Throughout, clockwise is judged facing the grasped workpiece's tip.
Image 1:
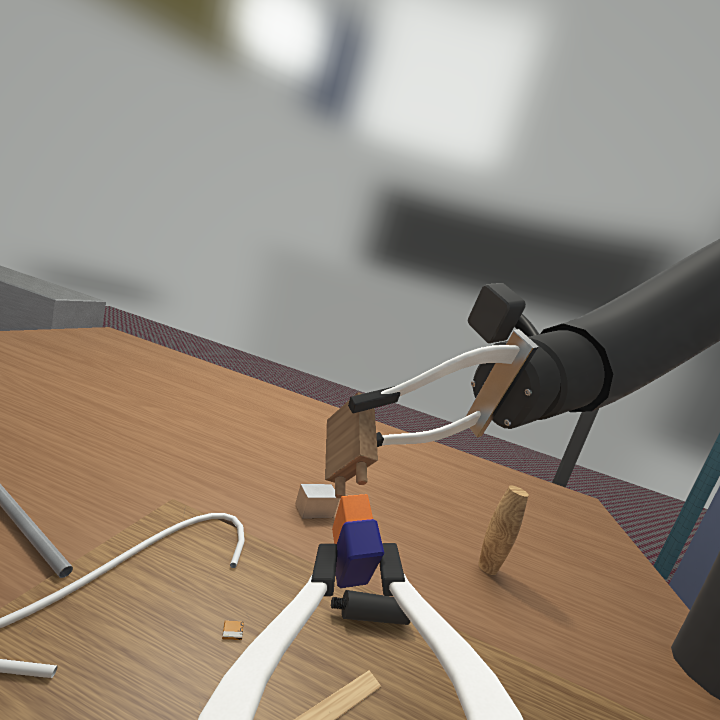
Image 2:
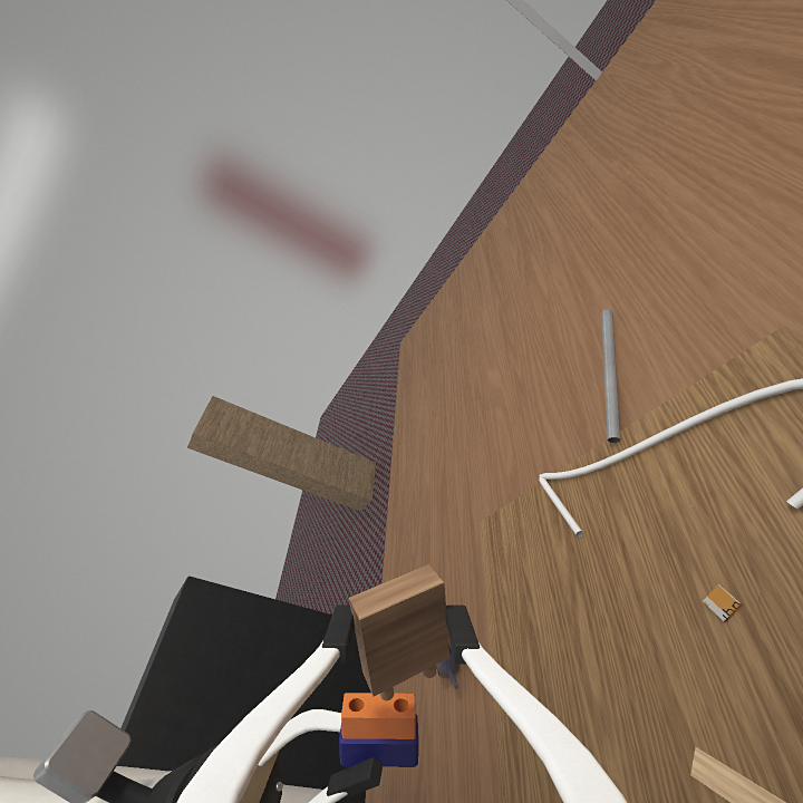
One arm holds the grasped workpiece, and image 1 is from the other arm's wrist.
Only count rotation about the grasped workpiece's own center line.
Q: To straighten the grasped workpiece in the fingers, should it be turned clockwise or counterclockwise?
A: counterclockwise

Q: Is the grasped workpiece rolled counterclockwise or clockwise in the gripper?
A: clockwise

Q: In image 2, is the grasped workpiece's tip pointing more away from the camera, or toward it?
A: away
